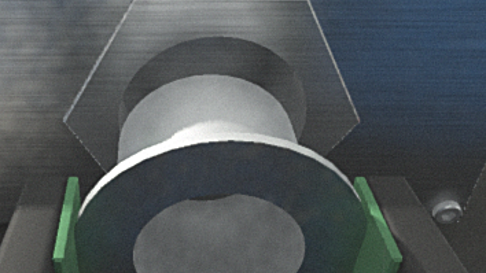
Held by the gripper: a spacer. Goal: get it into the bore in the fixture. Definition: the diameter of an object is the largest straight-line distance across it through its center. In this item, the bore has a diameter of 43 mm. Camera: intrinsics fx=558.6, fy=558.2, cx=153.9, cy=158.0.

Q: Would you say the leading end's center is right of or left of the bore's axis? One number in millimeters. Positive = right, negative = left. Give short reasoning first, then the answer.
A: Leading end at (205, 150), bore at (211, 121)
Gap along the axis ≈ 10.3 mm
Pushed straight in, it lands at (202, 123)
Its miss has a component of 9.5 px left
Scale that way ≈ 4.36 px/mm
Offset = 9.5 / 4.36 = 2.2 mm
Answer: -2.2
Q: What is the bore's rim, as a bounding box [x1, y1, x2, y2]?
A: [119, 37, 306, 190]
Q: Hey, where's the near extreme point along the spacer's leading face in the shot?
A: (195, 75)
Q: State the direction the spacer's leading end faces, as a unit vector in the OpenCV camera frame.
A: [0.00, -0.62, 0.78]
